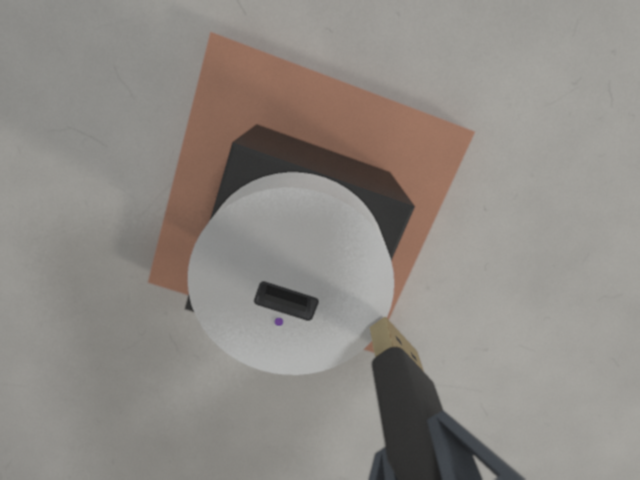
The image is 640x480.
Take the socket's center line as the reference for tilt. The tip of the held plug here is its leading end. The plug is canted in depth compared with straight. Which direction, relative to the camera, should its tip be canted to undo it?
Away from the camera
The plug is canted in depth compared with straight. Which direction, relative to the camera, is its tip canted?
Toward the camera
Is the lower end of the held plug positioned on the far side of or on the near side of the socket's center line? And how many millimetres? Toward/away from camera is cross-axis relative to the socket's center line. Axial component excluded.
far side, 10.6 mm
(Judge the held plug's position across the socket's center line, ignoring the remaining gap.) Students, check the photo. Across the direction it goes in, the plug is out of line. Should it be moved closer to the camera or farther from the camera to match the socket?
Closer
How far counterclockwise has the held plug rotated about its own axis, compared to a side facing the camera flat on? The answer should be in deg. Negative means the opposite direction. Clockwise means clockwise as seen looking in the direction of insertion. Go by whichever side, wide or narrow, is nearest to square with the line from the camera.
25
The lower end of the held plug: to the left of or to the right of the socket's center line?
right
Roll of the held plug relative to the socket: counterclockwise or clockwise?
clockwise
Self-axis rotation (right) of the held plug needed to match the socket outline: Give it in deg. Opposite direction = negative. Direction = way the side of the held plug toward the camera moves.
-30
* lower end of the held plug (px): [393, 339]
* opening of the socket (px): [286, 301]
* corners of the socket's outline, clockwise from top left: [262, 283], [316, 300], [309, 319], [255, 302]
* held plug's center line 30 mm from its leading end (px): [421, 445]
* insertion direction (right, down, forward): [0.00, -0.34, 0.94]
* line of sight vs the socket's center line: 28°
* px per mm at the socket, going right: 4.6
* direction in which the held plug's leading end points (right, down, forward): [0.00, -0.36, 0.93]
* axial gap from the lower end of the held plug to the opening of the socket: 1.3 mm
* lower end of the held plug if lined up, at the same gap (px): [285, 304]
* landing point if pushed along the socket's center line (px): [392, 336]
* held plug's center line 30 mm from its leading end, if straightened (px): [421, 441]
